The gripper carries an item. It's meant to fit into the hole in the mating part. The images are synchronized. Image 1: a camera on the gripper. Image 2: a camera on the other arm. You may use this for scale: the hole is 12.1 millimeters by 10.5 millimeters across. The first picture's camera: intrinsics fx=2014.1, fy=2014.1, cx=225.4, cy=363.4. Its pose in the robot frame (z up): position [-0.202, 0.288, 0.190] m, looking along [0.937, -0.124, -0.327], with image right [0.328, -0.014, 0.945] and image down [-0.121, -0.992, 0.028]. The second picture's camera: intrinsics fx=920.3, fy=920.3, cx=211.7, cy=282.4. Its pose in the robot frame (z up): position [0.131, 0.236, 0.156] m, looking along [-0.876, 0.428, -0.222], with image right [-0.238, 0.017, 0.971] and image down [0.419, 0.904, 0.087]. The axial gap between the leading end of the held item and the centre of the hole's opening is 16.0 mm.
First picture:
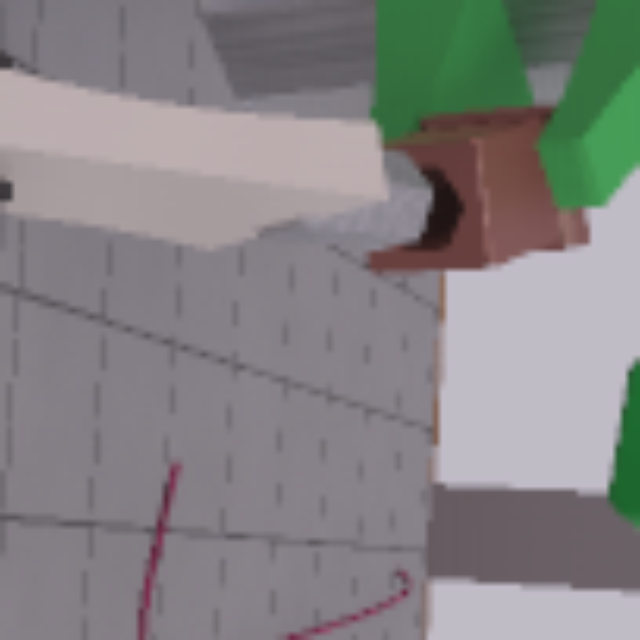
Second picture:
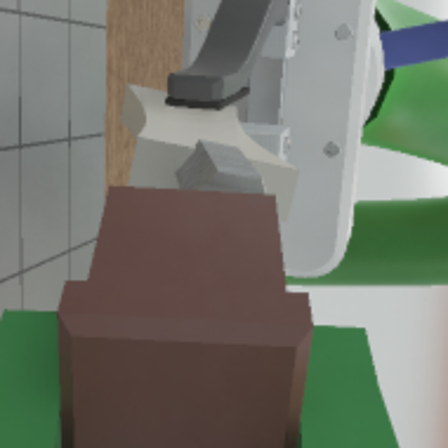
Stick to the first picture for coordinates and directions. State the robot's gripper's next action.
Swing the item's tail end 15° toward the bottom of the picture and 3° nearer to the camera, pivoting on its tip. Turn it 10° clockwise, as seen from its tail end. Shift the item 1.7 mm toward the bottom of the picture and 5.6 mm further from the camera. Then push it straight in.
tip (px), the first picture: (394, 202)
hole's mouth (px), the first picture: (421, 208)
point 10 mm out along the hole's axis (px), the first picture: (383, 221)
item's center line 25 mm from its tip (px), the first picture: (260, 184)
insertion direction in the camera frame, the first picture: [0.53, -0.22, 0.82]
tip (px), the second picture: (231, 212)
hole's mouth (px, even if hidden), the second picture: (189, 253)
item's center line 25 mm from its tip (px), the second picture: (210, 173)
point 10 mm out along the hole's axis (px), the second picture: (191, 211)
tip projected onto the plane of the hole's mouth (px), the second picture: (232, 278)
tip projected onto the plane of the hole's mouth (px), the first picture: (455, 182)

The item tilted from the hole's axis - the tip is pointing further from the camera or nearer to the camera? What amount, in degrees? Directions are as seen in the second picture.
13° nearer

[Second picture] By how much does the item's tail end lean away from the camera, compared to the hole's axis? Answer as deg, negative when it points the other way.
13

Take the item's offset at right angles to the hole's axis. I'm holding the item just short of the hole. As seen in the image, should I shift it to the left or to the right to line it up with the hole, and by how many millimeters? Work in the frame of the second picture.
To the left, 4.9 mm

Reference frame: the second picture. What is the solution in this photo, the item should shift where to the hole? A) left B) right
A
